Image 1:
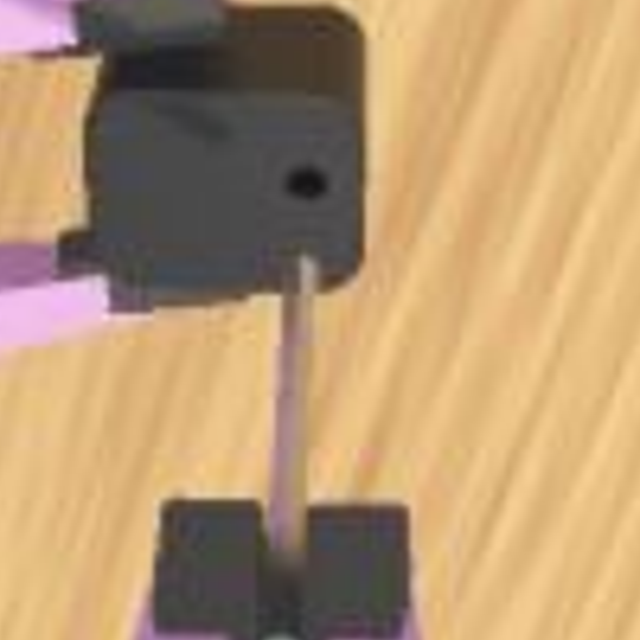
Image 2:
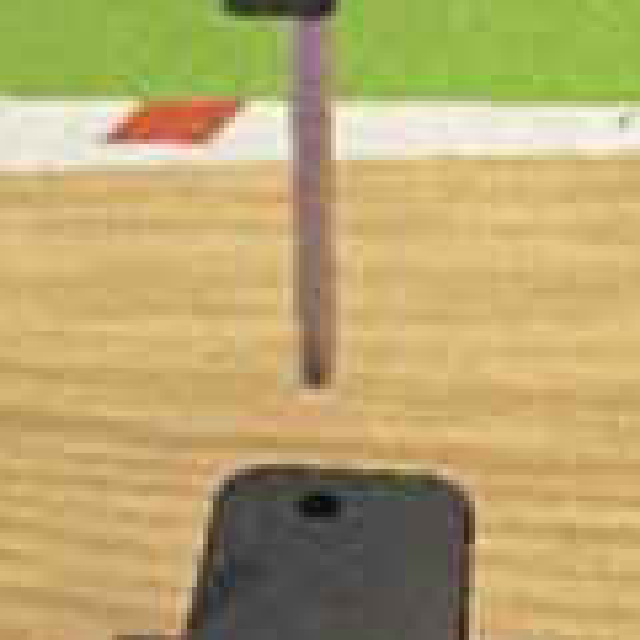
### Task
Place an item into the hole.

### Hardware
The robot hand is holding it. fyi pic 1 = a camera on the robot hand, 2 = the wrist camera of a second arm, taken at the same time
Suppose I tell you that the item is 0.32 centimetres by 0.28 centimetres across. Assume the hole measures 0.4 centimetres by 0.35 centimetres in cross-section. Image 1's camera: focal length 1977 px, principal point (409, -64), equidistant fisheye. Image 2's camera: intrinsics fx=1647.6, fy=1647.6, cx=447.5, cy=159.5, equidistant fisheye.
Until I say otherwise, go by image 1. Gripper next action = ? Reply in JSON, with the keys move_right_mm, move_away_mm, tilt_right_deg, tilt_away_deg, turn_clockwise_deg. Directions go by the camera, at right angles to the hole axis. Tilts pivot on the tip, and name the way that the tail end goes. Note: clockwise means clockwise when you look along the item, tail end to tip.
{"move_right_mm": 0.0, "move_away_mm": 0.0, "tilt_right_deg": 0, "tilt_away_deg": 0, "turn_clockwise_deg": 0}

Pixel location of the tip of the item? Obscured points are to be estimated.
(301, 268)

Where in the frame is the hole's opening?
(306, 185)

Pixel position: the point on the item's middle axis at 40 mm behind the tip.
(284, 573)

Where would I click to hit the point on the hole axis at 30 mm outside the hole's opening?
(295, 374)

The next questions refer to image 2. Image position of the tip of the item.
(316, 378)

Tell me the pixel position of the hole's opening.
(319, 504)

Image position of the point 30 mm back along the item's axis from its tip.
(310, 49)

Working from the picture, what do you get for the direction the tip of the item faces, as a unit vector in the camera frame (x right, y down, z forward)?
[-0.03, 0.84, 0.53]

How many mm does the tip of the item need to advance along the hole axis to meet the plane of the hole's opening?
14.2 mm

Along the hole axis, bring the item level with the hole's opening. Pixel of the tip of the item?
(319, 504)

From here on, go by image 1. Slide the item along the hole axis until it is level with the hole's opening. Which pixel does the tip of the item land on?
(306, 185)
